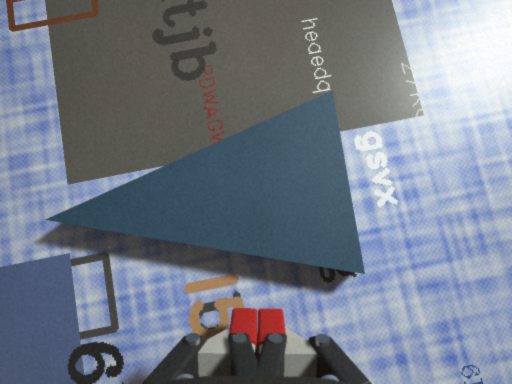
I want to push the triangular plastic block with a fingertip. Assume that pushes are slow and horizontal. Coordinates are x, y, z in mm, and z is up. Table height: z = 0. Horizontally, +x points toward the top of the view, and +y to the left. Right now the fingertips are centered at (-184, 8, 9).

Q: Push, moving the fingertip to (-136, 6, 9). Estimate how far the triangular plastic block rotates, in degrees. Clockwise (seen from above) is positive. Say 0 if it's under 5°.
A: -12
